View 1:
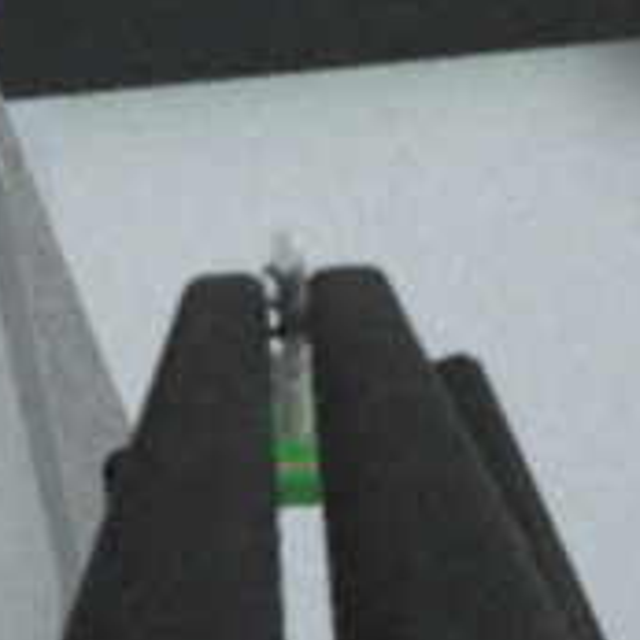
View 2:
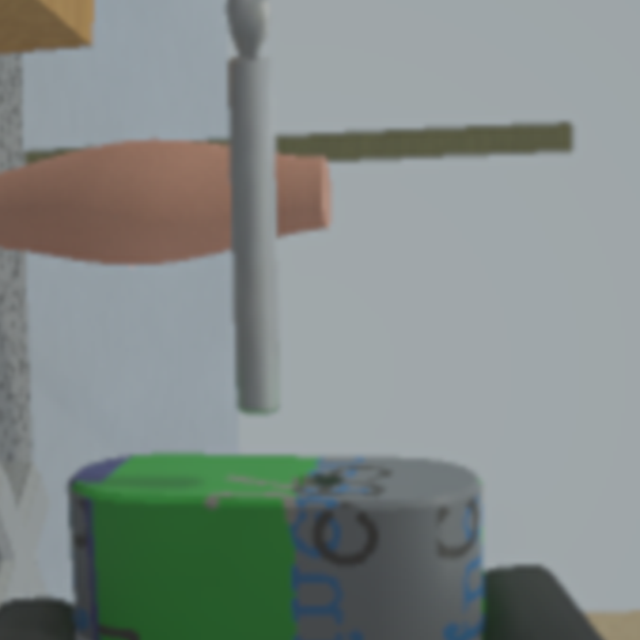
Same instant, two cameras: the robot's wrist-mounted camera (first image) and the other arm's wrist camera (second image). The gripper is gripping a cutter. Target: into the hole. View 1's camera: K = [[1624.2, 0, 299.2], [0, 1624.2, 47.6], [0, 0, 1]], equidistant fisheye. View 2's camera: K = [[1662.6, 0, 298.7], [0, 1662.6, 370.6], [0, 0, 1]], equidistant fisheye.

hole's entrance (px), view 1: (332, 426)
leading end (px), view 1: (294, 429)
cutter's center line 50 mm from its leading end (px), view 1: (284, 284)
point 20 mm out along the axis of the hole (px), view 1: (333, 380)
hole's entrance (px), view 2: (317, 480)
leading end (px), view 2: (258, 411)
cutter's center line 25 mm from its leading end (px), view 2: (250, 70)
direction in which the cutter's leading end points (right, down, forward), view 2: [0.02, 0.98, 0.18]
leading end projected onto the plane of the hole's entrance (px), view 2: (260, 483)
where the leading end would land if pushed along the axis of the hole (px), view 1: (295, 441)
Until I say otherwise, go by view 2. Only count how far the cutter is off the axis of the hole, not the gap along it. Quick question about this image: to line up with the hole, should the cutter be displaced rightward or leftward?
It should be displaced rightward.
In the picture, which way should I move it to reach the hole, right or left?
right
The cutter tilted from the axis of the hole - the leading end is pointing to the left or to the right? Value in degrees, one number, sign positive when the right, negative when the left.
0.0
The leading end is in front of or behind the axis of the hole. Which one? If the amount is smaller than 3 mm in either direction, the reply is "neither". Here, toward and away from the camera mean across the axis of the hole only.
neither
